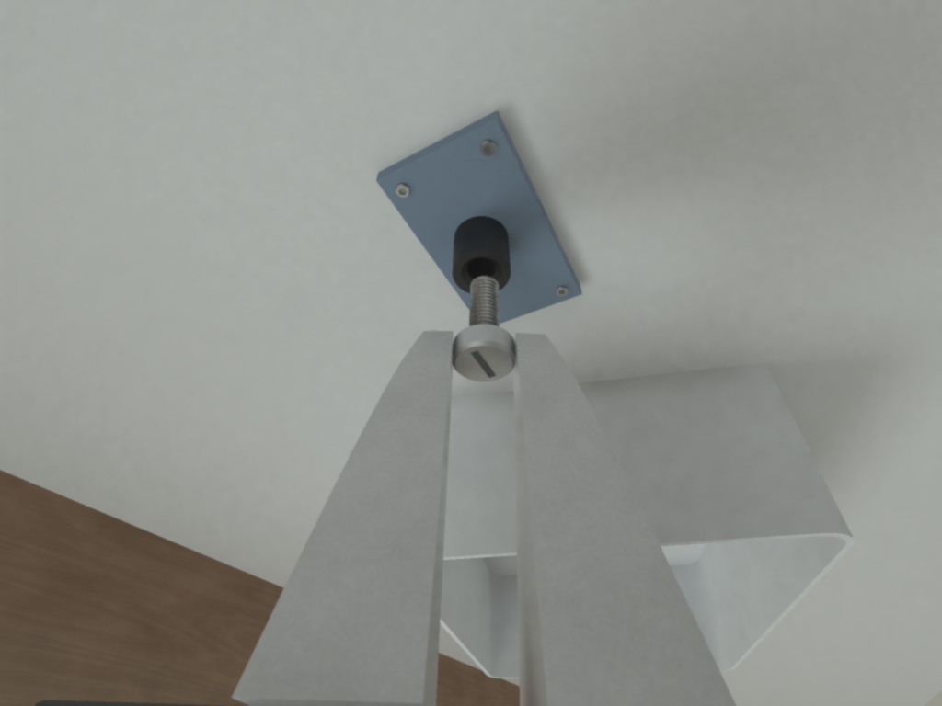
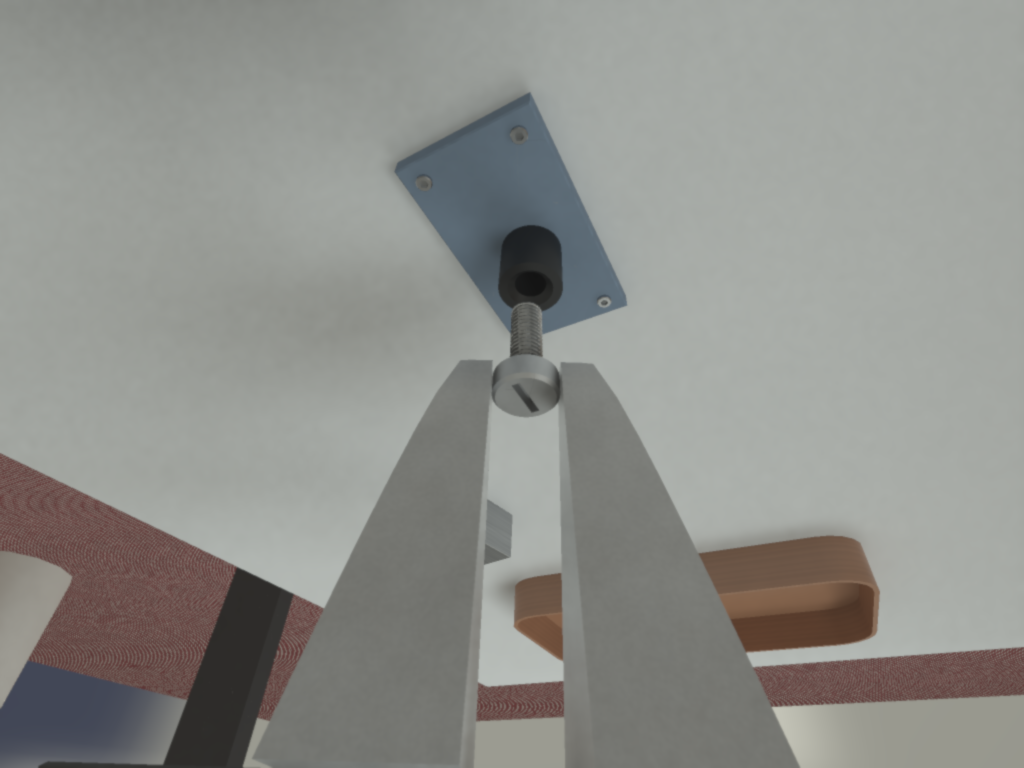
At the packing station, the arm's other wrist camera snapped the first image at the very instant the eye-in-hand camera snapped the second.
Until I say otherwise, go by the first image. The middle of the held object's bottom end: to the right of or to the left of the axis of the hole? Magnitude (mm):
right, 0.8 mm
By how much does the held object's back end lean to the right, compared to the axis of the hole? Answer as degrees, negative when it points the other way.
-0.9
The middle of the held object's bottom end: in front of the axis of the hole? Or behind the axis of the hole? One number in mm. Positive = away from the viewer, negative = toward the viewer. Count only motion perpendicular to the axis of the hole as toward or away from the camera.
-1.7
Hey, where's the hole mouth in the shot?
(481, 273)
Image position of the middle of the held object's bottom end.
(484, 286)
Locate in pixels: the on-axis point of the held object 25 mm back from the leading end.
(483, 355)
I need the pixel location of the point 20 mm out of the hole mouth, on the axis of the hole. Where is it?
(481, 322)
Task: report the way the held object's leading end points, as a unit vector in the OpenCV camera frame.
[0.02, -0.75, 0.66]
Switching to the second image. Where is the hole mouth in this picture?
(530, 288)
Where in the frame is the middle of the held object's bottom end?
(526, 313)
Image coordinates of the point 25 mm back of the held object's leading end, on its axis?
(525, 388)
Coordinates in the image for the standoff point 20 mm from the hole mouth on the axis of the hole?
(528, 343)
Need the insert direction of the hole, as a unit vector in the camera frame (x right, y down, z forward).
[0.04, -0.76, 0.65]
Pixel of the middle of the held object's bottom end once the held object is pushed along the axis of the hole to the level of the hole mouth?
(527, 293)
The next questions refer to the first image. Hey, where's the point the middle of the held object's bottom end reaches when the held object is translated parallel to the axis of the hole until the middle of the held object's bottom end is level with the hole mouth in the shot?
(484, 268)
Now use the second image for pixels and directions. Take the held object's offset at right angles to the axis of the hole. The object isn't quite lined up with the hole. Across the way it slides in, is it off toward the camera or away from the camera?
away
